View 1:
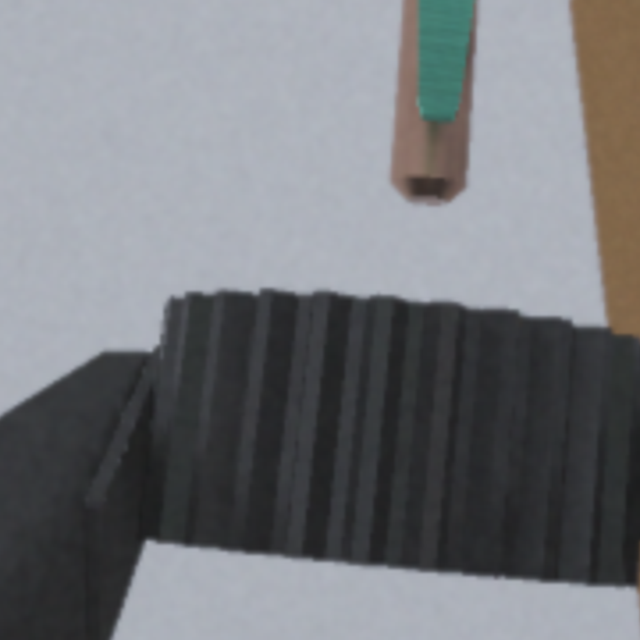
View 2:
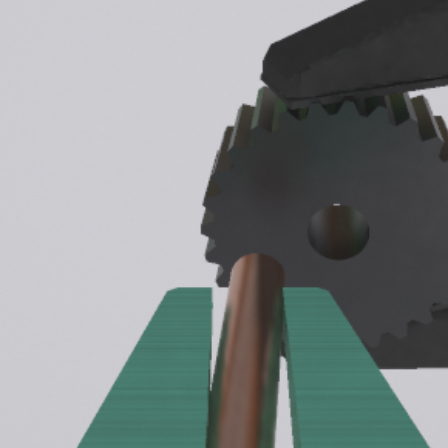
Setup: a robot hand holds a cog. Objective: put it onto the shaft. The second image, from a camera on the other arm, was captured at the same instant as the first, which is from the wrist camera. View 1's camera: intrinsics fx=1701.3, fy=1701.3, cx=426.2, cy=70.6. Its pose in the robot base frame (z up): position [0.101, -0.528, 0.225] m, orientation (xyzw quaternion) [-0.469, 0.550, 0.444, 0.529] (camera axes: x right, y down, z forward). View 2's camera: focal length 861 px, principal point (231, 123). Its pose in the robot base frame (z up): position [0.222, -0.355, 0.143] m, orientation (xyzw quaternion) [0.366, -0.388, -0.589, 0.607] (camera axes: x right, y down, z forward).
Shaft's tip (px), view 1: (426, 201)
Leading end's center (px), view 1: (409, 328)
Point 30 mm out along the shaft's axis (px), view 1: (406, 506)
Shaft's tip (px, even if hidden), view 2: (259, 271)
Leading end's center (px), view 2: (338, 232)
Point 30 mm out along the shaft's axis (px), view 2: (269, 183)
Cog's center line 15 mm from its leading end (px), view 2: (336, 193)
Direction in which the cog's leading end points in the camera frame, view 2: [-0.09, 0.34, -0.94]
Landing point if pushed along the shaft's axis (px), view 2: (340, 279)
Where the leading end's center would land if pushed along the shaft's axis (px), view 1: (419, 177)

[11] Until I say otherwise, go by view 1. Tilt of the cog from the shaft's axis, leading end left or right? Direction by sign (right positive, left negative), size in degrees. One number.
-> +1.5

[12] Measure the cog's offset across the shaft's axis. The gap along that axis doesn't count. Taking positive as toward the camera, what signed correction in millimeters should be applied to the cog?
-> -12.0 mm

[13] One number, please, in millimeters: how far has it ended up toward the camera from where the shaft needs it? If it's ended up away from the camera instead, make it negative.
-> +12.0 mm

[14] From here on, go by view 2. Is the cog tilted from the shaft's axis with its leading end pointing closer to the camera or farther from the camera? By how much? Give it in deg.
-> 1.5° closer
